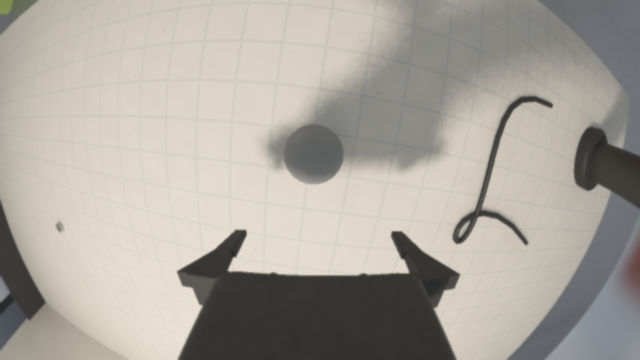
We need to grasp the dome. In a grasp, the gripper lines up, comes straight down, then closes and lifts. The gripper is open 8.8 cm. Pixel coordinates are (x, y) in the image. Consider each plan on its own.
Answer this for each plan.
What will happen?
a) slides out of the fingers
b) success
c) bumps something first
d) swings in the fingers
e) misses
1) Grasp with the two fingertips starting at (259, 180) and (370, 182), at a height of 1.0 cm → a
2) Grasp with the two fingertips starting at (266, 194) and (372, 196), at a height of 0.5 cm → e
